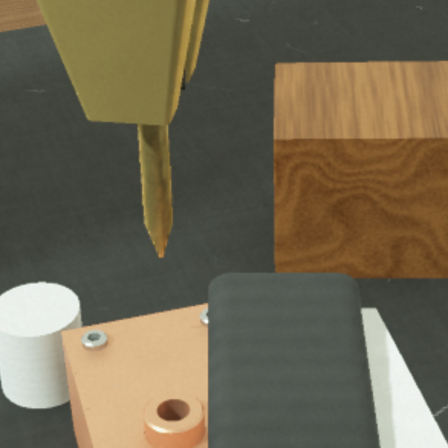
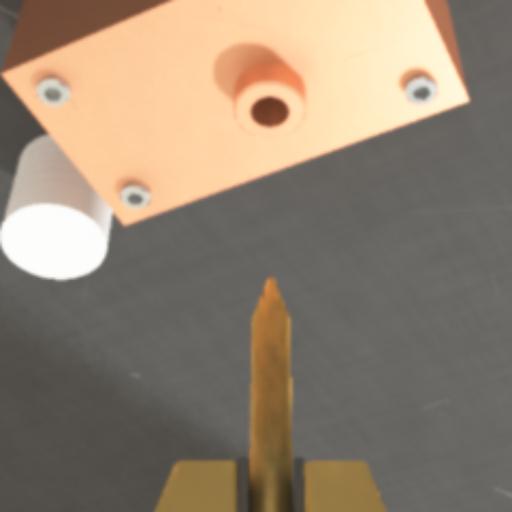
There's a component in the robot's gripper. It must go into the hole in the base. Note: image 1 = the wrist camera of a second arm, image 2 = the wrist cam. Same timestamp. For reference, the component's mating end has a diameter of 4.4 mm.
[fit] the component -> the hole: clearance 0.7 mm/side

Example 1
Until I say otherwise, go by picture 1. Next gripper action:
It's lined up and straight, so slide it straight in.
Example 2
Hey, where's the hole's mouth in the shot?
[173, 410]
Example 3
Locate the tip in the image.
[161, 256]
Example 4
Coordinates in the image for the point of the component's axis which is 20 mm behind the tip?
[154, 145]
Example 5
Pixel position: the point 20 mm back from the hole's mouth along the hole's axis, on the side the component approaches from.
[166, 317]
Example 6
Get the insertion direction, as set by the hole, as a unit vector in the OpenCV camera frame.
[0.04, 0.83, 0.56]
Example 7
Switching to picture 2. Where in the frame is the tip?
[271, 278]
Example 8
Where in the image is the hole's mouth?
[269, 112]
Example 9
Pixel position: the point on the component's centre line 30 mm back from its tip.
[271, 497]
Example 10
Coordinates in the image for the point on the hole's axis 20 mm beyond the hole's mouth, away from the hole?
[269, 208]
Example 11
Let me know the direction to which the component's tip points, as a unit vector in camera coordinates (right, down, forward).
[0.00, -0.68, 0.73]
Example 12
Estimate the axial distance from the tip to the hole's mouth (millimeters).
32.1 mm
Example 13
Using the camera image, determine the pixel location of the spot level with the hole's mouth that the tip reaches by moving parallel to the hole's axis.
[271, 113]
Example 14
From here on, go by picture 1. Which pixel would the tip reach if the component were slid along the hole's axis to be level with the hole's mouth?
[172, 410]
